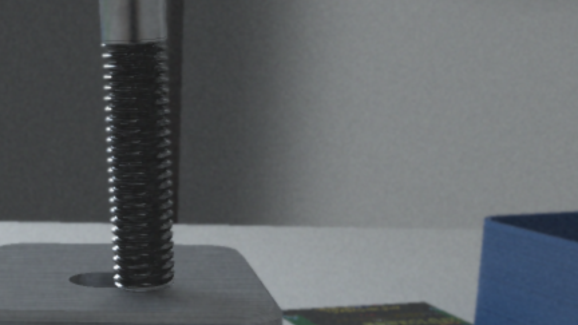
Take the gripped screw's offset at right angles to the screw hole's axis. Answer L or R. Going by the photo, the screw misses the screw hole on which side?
R

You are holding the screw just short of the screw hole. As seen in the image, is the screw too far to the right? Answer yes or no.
Yes

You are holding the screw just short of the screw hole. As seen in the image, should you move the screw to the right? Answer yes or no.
No

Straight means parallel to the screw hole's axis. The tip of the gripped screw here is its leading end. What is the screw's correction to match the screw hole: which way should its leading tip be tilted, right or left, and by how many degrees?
Left, 3 degrees

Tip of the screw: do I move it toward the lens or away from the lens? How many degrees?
Toward the lens, 6°

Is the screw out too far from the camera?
No

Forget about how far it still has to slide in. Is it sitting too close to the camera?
Yes
